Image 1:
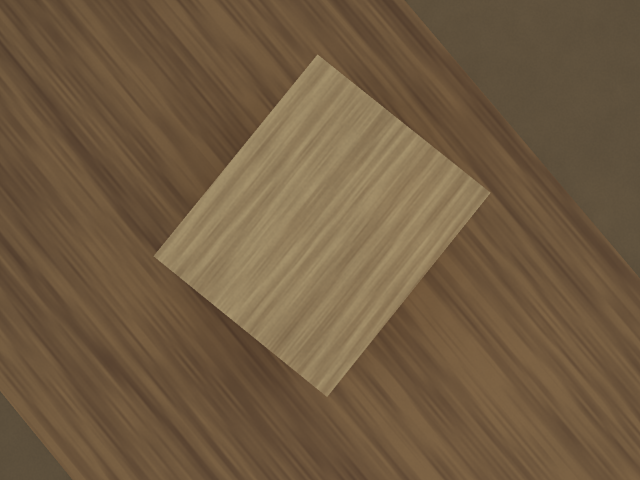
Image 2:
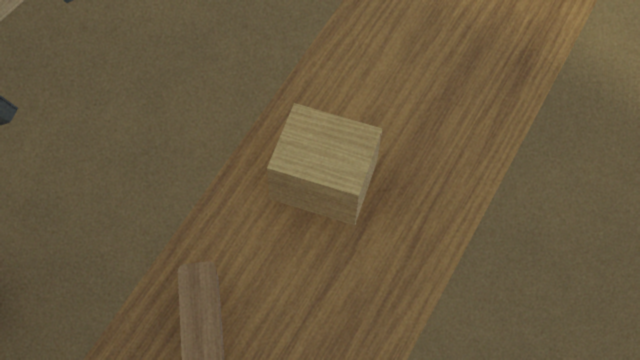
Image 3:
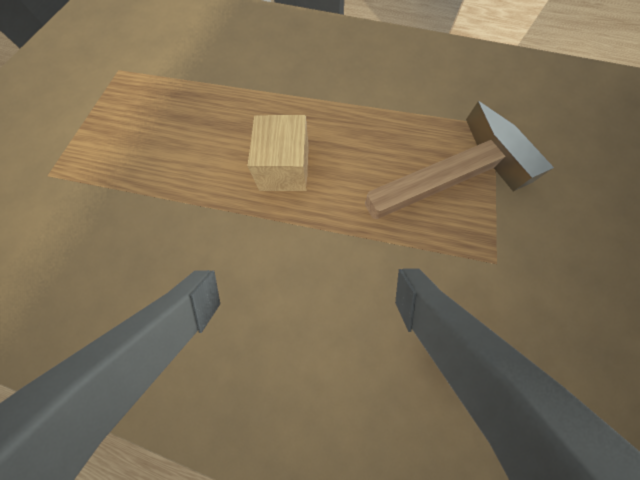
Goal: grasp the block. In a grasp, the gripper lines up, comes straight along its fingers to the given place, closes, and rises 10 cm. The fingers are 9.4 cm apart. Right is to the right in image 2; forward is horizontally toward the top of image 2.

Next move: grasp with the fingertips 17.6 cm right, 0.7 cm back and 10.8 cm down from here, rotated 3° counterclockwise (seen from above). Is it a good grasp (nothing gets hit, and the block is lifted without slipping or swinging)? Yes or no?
Yes
